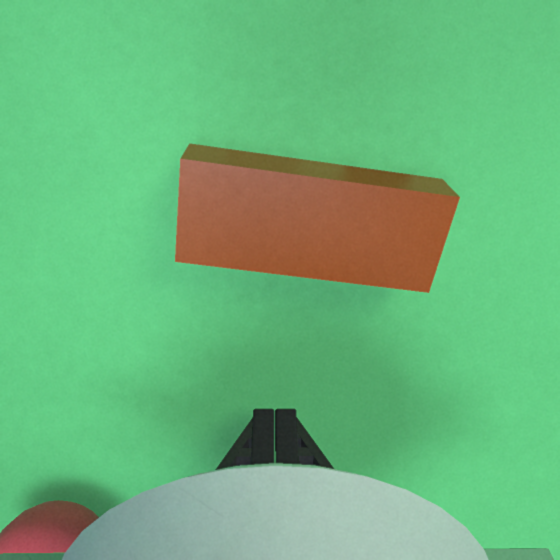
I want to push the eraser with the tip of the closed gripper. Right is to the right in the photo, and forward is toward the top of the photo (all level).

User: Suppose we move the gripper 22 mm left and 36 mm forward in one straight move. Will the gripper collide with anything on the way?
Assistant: No

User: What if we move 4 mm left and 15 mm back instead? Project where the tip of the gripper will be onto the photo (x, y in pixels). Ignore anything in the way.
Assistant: (262, 458)
